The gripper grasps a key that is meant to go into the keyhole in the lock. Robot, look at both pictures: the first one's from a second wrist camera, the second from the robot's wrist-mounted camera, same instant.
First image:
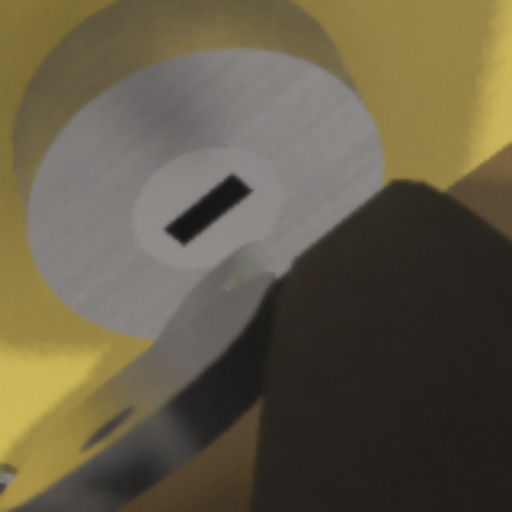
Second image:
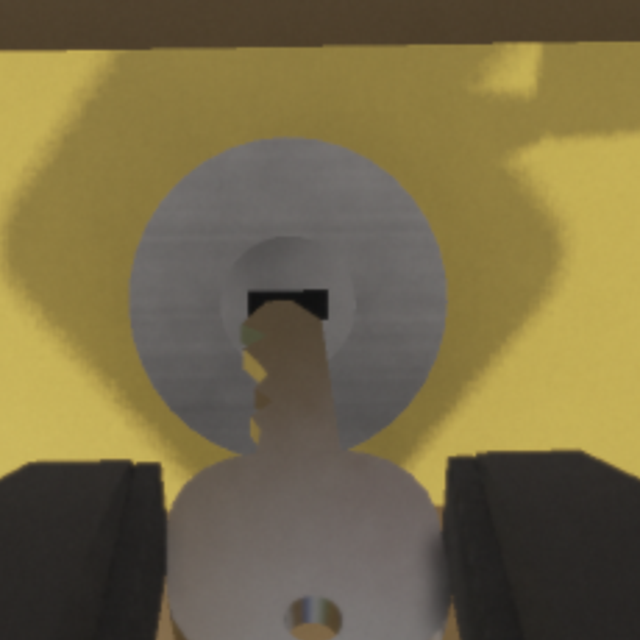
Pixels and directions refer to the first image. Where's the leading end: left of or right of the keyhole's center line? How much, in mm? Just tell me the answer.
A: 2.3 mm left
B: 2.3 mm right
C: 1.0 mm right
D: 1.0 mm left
C
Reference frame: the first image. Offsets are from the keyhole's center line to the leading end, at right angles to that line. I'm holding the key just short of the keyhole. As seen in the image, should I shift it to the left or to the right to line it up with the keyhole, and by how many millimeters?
To the left, 1.0 mm
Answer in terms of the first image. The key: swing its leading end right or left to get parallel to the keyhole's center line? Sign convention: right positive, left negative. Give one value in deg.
-16
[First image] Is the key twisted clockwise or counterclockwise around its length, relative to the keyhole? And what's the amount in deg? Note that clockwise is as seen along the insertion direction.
0 degrees
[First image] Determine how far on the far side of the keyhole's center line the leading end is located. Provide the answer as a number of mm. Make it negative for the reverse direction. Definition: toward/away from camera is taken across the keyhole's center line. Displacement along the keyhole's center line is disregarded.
-0.4
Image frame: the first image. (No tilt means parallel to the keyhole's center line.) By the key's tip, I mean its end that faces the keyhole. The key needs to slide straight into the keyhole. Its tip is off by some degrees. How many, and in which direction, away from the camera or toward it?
31 degrees, away from the camera.
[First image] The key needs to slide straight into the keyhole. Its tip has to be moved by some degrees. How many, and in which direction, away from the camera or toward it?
31 degrees, toward the camera.
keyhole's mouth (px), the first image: [207, 210]
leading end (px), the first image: [239, 265]
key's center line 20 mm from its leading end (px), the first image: [184, 353]
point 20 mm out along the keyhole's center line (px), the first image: [265, 379]
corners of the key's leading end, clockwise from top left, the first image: [220, 261], [240, 246], [257, 268], [237, 283]
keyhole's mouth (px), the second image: [288, 305]
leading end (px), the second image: [279, 310]
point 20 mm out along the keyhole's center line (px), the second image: [294, 321]
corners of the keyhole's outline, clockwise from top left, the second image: [247, 291], [328, 289], [328, 320], [248, 322]
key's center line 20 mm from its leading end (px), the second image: [296, 472]
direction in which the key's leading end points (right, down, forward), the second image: [-0.07, -0.76, 0.64]
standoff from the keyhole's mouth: 7.9 mm
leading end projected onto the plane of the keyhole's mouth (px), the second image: [277, 305]
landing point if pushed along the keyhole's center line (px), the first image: [217, 203]
